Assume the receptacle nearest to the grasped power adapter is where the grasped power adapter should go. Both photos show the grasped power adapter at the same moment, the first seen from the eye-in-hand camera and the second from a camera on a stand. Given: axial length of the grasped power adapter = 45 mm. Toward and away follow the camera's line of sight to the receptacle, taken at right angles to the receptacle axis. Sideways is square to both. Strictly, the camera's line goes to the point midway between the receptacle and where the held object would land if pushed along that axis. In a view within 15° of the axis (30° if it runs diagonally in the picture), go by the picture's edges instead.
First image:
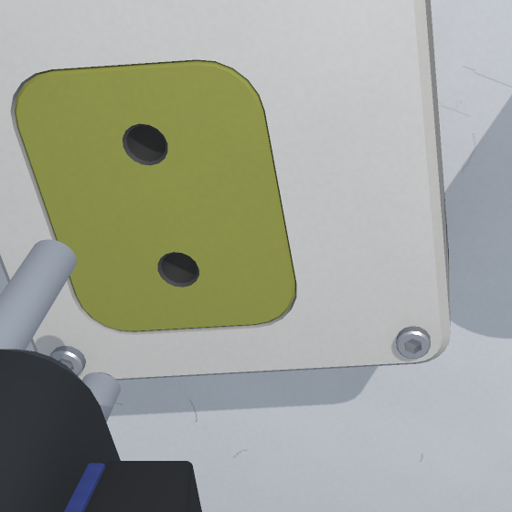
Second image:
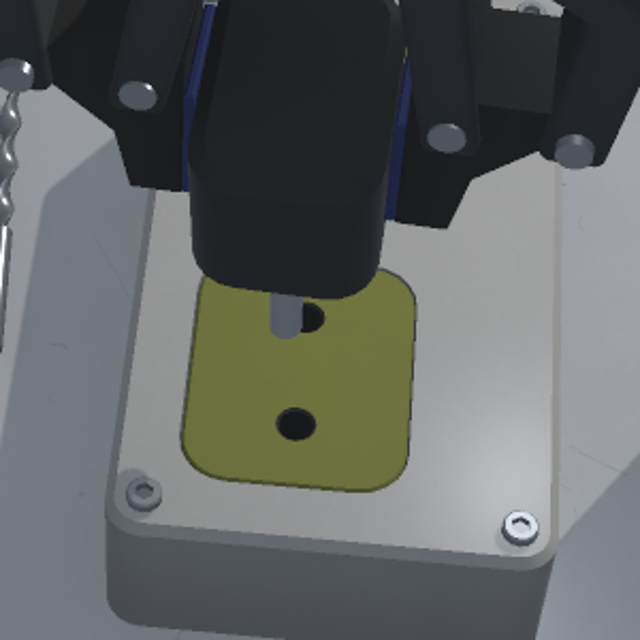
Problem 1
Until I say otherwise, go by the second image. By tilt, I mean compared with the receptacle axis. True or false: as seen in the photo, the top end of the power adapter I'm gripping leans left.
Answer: True
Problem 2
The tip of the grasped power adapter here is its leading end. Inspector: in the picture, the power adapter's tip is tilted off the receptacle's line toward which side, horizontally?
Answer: Right
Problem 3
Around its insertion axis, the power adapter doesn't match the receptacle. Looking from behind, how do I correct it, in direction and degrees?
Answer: Counter-clockwise by 4°
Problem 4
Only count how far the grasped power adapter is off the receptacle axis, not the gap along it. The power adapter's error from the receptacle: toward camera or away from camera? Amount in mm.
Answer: Toward camera, 0.8 mm.
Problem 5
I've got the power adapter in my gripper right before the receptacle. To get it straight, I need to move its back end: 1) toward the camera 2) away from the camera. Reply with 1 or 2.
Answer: 2
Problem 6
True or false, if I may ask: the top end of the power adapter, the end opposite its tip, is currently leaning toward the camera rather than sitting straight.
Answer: True
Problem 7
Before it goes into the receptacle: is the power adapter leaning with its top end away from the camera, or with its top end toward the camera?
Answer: toward
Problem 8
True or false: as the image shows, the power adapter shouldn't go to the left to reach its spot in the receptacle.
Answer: True
